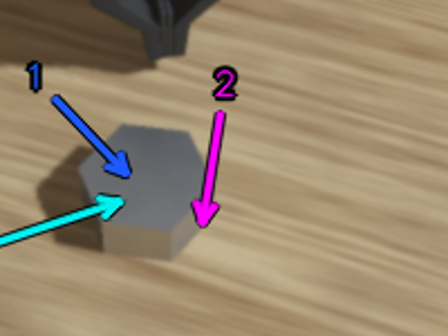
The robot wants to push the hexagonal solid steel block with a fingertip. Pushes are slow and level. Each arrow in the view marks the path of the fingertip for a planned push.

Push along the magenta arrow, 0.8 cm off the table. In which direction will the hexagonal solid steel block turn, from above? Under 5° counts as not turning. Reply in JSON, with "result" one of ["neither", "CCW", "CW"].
{"result": "CW"}

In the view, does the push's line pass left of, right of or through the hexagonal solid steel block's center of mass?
Right of it

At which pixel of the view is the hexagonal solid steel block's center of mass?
(146, 192)

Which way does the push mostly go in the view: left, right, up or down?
down

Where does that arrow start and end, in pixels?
From (220, 114) to (202, 222)
